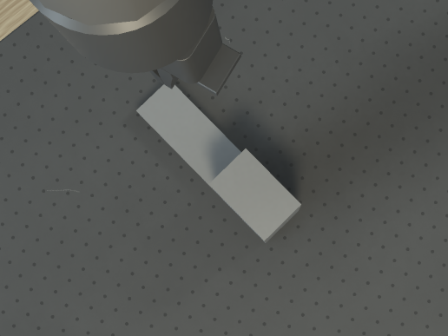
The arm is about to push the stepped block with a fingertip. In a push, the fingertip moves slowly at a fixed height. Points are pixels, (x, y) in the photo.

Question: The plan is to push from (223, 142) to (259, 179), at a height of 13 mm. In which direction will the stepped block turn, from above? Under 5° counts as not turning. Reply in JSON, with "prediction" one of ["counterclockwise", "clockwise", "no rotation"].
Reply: {"prediction": "clockwise"}
